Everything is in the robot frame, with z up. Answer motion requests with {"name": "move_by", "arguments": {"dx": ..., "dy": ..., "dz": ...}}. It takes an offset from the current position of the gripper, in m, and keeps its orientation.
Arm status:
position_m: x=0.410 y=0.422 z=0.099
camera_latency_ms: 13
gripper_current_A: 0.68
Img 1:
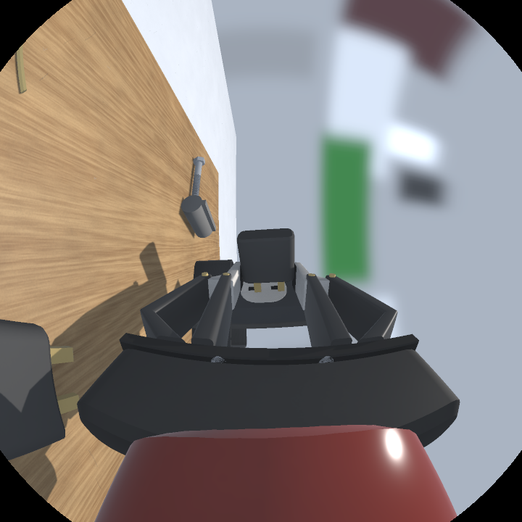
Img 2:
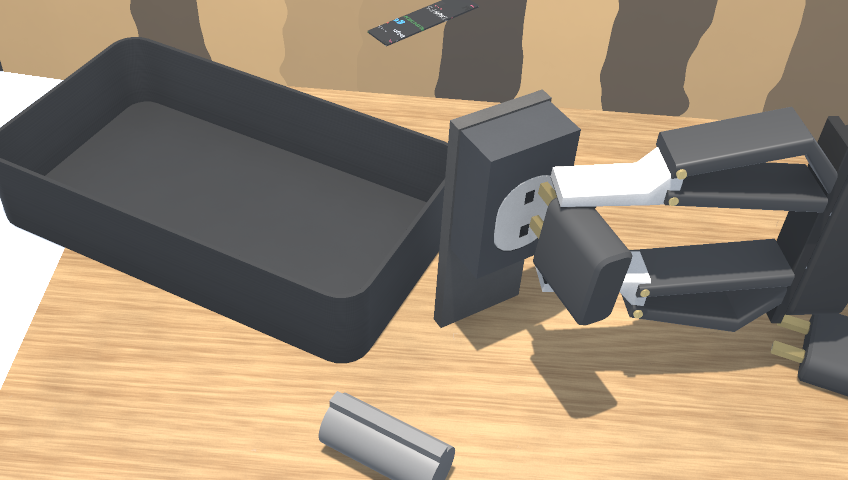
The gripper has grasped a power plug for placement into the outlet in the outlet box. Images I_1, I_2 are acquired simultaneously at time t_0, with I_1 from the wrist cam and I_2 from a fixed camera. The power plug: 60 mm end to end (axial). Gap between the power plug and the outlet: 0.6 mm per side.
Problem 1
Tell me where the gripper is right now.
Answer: x=0.410 y=0.422 z=0.099

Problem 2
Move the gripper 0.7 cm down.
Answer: {"name": "move_by", "arguments": {"dx": 0.000, "dy": 0.000, "dz": -0.007}}
